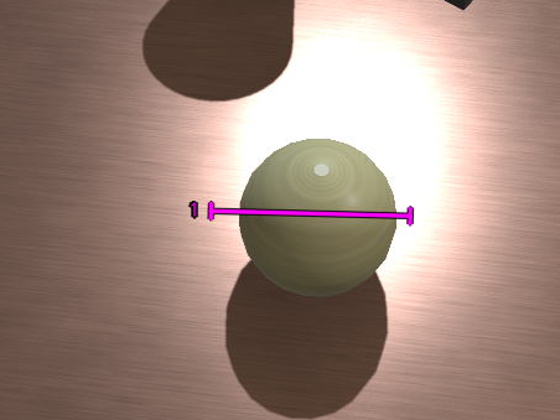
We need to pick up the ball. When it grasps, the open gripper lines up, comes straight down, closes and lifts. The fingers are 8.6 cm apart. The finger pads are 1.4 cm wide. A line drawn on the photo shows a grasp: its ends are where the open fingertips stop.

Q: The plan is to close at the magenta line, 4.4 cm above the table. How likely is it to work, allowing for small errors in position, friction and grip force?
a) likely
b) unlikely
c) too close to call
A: a
